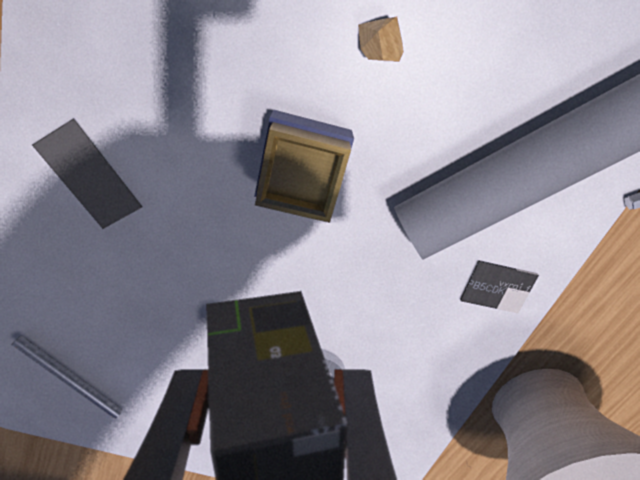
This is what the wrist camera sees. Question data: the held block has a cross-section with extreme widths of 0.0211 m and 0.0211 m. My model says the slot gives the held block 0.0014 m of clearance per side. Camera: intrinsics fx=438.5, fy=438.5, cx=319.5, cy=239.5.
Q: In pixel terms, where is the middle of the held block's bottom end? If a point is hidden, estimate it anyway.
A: (257, 331)

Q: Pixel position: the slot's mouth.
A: (301, 178)

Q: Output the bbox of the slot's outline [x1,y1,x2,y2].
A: [264, 141, 339, 213]

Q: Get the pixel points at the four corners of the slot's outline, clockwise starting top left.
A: (277, 141), (339, 156), (323, 213), (264, 199)

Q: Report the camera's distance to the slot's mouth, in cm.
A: 16.9 cm

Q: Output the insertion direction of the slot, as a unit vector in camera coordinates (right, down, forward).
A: [0.00, -0.46, 0.89]

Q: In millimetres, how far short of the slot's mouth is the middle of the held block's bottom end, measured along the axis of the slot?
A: 77.9 mm

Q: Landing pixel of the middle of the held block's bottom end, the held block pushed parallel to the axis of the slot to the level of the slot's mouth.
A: (283, 203)

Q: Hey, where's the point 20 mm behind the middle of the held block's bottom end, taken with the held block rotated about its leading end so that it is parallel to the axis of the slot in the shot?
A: (244, 397)

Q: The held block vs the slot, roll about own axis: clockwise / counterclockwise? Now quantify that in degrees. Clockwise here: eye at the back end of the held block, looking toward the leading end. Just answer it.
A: 14.4° counterclockwise

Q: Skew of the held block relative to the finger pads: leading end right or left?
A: Left

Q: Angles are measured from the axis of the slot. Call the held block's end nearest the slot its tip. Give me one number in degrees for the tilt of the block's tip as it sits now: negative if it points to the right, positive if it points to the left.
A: +14.0°

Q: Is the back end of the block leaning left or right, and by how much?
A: Right, 14.0°

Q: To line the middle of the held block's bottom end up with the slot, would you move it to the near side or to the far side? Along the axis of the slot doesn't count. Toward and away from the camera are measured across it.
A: Near side

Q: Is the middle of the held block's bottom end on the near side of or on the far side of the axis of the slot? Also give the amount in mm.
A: 11.6 mm to the far side

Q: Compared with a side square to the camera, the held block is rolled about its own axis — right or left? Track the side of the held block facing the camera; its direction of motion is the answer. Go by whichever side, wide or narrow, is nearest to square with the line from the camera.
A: Right

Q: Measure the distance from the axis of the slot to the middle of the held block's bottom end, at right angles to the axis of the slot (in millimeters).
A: 12.7
